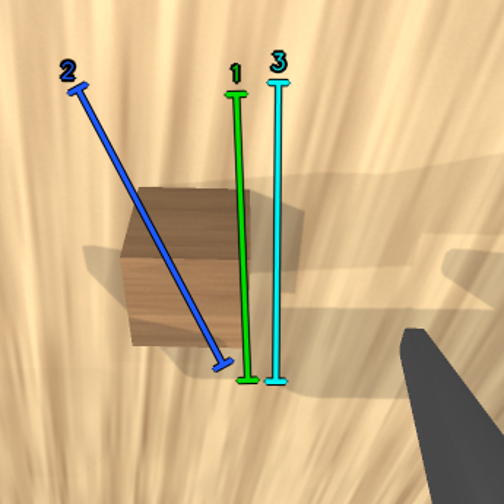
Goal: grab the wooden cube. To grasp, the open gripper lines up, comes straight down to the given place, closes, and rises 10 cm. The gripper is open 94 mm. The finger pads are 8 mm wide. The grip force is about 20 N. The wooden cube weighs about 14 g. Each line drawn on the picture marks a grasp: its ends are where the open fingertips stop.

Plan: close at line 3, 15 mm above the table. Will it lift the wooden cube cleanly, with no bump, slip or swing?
No.
